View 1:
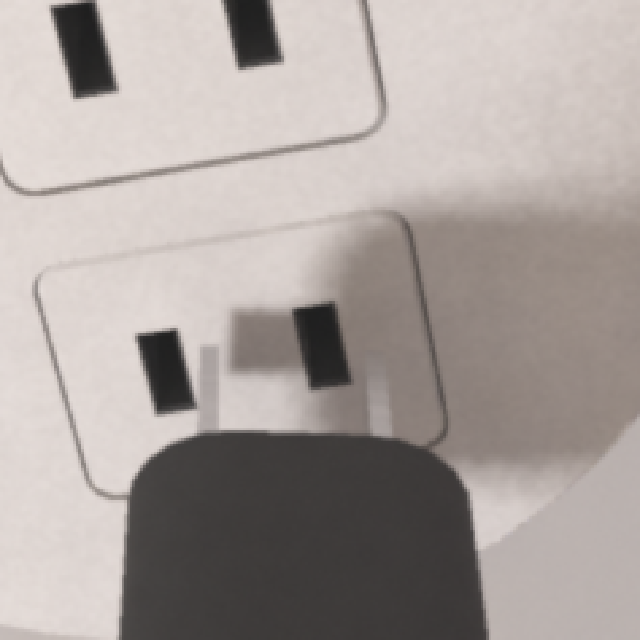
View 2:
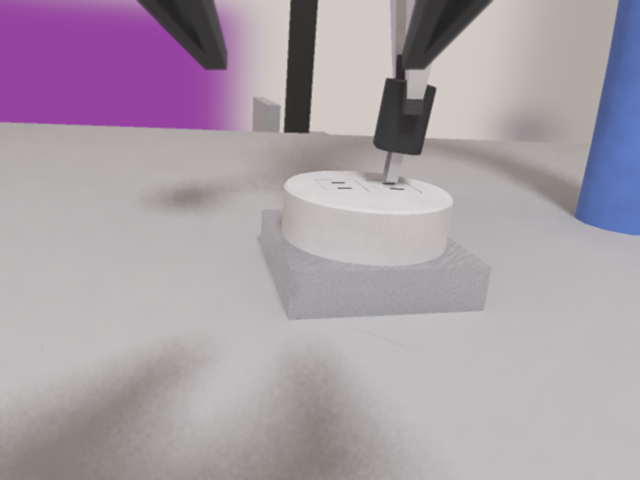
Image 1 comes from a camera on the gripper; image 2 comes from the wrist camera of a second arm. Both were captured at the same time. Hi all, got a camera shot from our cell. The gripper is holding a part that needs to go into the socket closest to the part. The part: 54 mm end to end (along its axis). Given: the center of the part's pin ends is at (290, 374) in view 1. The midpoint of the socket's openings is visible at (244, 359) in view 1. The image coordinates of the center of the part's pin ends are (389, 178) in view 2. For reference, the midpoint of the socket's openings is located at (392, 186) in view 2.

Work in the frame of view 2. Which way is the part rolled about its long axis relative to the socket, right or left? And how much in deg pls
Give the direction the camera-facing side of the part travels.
Left, 11.2 degrees
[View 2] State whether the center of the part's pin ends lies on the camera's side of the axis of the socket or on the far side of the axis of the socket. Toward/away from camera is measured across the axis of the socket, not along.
Far side
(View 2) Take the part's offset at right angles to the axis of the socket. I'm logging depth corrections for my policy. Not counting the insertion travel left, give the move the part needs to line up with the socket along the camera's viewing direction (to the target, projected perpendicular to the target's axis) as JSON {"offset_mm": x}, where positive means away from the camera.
{"offset_mm": -3.1}
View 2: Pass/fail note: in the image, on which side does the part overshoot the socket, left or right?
Left
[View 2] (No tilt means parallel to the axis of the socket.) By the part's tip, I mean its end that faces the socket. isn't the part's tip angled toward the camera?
no
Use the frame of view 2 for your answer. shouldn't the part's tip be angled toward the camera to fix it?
yes
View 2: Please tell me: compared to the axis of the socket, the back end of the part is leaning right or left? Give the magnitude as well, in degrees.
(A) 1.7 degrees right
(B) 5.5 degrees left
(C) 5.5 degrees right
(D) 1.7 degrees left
C
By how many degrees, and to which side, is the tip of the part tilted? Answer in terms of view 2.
5.5° to the left
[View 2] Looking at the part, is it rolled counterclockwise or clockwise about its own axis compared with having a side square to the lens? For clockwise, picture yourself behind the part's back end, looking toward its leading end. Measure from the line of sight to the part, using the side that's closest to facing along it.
Counterclockwise
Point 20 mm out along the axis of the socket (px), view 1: (259, 553)
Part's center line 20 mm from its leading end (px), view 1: (297, 595)
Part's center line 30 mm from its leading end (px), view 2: (401, 126)
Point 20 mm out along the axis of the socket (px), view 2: (397, 151)
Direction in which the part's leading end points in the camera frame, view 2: [-0.16, 0.92, 0.35]
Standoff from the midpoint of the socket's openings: 3.5 mm
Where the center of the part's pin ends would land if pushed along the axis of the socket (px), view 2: (389, 184)
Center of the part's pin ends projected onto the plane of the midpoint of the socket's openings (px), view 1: (287, 343)
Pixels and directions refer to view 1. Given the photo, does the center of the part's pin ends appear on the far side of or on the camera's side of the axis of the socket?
Camera's side
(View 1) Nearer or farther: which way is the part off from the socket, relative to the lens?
Nearer
